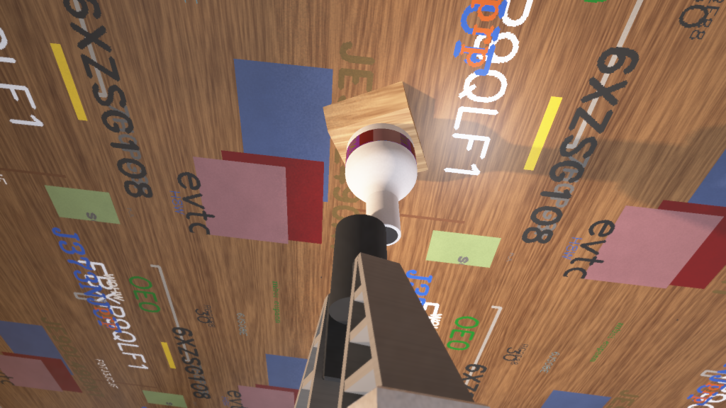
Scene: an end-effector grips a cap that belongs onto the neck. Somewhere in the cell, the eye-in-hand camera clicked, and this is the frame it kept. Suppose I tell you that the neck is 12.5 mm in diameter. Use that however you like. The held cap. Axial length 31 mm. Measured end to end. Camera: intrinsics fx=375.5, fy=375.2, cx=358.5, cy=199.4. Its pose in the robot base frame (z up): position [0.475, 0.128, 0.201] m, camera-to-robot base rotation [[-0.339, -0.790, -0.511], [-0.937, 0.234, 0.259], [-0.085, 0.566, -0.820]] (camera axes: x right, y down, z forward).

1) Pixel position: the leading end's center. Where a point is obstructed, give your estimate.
(360, 230)

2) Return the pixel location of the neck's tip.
(383, 235)

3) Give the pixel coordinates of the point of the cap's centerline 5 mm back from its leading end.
(360, 241)

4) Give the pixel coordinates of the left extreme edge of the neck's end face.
(366, 236)

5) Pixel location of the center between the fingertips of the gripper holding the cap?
(359, 282)

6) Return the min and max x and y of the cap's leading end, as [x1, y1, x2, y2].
[335, 213, 386, 246]

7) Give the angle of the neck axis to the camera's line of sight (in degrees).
51°

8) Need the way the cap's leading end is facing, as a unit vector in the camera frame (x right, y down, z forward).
[0.02, -0.71, 0.70]

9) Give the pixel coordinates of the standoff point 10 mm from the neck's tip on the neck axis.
(384, 259)

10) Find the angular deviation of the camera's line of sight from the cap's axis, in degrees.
50°

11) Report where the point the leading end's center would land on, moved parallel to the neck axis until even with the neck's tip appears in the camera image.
(360, 230)

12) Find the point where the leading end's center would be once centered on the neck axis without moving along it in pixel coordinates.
(383, 236)

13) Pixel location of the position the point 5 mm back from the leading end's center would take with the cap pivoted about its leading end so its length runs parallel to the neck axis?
(360, 241)

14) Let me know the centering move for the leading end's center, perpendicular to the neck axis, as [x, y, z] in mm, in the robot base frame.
[-5.6, -6.5, -1.2]

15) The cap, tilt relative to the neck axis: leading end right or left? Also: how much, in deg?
0°

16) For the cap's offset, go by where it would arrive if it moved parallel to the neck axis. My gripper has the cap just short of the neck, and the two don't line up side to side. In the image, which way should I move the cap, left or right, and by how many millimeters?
Right, 8.0 mm

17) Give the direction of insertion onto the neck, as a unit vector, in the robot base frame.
[0.20, 0.00, -0.98]

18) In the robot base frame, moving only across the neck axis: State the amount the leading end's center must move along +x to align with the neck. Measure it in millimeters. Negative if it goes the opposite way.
-5.6

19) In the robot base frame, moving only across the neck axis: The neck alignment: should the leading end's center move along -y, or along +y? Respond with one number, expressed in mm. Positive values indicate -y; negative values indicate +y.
6.5

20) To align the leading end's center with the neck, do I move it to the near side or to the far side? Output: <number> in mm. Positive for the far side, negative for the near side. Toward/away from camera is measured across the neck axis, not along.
3.4

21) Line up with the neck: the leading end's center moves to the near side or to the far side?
far side
